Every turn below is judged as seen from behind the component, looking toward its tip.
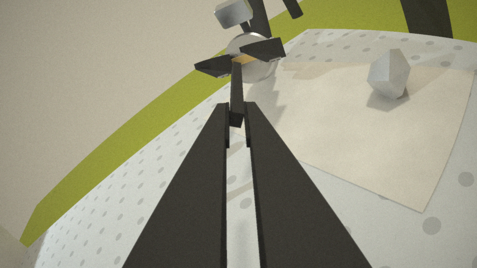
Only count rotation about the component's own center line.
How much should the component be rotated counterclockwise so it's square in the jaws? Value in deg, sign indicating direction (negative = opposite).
14
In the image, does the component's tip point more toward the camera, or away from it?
Away
